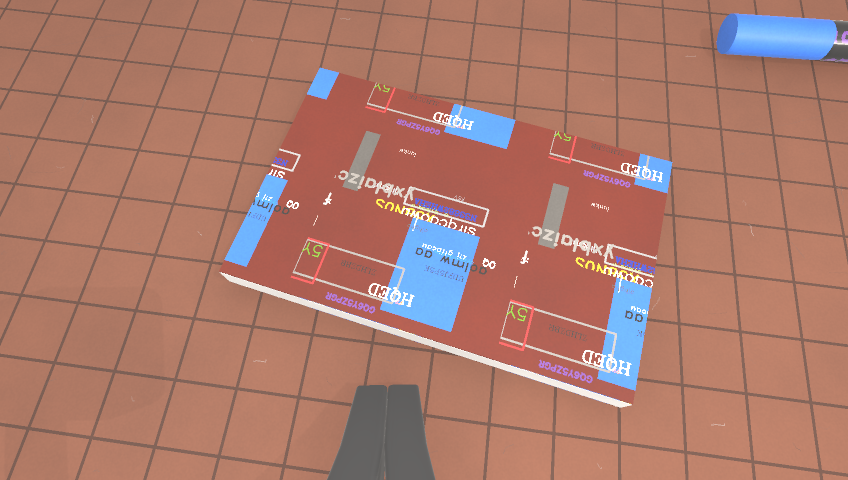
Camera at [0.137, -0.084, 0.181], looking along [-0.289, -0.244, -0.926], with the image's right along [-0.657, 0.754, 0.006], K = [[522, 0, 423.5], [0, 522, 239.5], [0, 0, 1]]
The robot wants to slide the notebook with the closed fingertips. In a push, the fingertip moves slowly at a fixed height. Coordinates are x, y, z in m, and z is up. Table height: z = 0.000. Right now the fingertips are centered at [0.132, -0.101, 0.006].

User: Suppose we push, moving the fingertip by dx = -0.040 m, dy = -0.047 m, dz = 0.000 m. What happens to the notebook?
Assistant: It slides, and turns clockwise by about 25° (seen from above).

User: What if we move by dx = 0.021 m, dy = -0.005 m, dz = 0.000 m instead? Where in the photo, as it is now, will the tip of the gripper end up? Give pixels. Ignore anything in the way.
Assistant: [330, 443]

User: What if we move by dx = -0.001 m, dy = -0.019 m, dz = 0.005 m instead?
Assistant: [345, 357]
